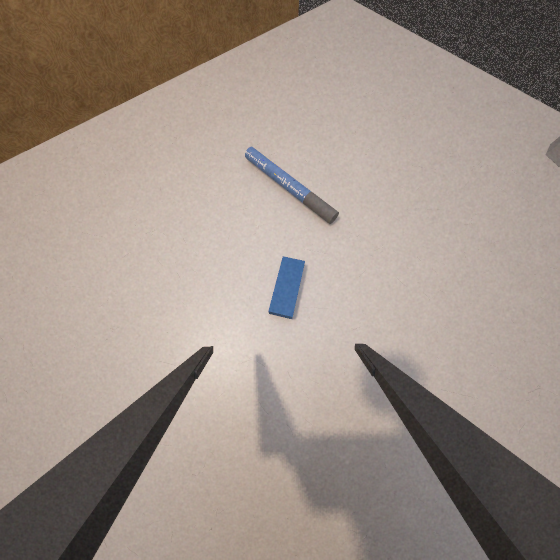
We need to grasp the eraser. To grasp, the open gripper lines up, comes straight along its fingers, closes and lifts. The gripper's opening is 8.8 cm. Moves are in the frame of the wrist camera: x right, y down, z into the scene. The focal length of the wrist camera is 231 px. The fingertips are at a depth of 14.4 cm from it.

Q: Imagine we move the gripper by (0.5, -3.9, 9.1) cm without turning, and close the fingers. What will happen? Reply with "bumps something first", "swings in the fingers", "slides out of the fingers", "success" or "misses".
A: success
